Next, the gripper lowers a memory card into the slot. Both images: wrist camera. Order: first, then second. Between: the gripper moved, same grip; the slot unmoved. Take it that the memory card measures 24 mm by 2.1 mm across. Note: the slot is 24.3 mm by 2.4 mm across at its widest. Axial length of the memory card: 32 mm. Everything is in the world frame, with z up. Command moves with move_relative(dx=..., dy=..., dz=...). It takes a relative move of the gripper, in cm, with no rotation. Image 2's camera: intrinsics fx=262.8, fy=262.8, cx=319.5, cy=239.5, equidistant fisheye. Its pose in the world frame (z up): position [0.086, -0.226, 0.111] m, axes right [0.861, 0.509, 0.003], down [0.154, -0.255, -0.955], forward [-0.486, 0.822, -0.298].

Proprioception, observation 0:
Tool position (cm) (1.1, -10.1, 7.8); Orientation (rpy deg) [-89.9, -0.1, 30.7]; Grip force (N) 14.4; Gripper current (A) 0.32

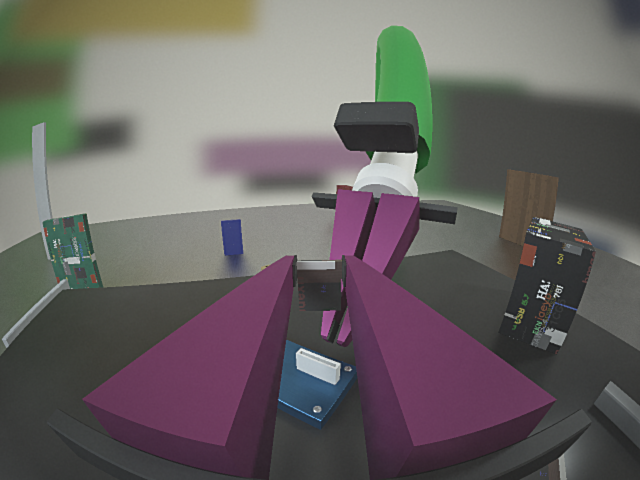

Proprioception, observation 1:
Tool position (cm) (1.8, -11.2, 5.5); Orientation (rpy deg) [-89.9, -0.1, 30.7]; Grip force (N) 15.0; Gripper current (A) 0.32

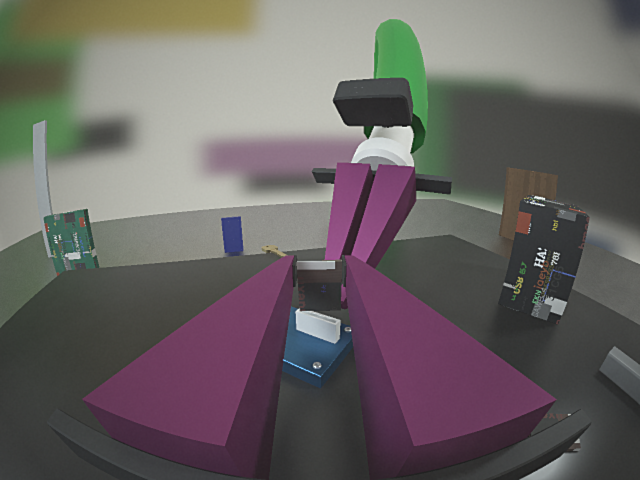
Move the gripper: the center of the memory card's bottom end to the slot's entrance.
move_relative(dx=-0.1, dy=-0.1, dz=-0.4)
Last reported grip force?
15.0 N
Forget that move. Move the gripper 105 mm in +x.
move_relative(dx=10.5, dy=0.0, dz=0.0)
